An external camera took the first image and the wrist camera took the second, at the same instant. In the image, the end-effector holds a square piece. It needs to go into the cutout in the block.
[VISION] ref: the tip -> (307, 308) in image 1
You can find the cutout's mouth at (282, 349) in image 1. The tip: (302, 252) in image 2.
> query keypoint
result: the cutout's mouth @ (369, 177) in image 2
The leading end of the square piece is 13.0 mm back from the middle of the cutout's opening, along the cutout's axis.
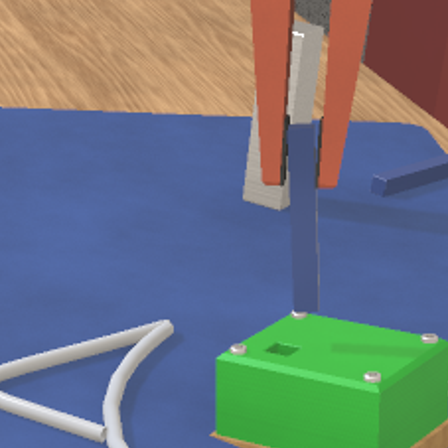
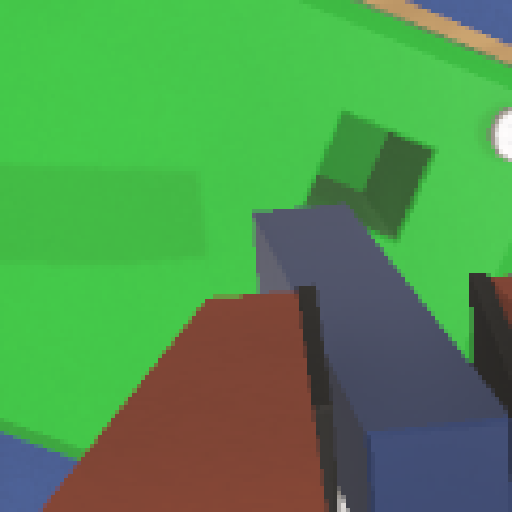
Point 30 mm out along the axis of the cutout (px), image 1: (283, 263)
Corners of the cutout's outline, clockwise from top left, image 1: (263, 350), (277, 342), (301, 347), (287, 355)
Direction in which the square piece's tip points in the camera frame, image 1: [0.09, 0.92, 0.37]
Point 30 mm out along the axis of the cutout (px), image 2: (413, 237)
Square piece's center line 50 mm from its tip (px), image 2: (405, 430)
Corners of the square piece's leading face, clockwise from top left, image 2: (251, 211), (345, 202), (351, 293), (258, 302)
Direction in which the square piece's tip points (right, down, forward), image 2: [-0.13, -0.32, 0.94]
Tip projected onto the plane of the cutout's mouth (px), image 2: (291, 225)
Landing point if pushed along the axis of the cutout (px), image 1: (306, 345)
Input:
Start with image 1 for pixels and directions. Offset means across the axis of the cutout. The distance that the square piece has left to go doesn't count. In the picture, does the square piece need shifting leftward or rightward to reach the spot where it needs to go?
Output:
It needs shifting leftward.
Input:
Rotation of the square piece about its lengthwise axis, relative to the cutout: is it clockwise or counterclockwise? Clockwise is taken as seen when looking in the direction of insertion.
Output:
Counterclockwise
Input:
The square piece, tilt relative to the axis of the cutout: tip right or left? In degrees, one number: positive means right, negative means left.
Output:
3
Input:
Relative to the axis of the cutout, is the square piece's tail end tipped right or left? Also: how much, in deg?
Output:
Left, 3 degrees
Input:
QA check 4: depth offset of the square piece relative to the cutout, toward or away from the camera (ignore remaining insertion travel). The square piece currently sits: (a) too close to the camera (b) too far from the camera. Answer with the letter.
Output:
b
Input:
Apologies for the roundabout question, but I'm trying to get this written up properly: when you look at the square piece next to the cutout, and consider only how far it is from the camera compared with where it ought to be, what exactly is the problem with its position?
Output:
It's too far from the camera
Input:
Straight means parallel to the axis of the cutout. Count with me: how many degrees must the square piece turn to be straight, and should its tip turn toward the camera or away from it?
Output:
2 degrees, away from the camera.
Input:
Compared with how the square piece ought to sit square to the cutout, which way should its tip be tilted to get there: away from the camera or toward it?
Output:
Away from the camera
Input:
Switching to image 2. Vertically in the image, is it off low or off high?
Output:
Low
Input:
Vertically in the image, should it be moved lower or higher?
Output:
Higher
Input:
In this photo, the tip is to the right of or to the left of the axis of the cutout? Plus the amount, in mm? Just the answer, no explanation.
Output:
Left, 7.5 mm
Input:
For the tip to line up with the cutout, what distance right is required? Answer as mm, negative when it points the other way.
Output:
7.5
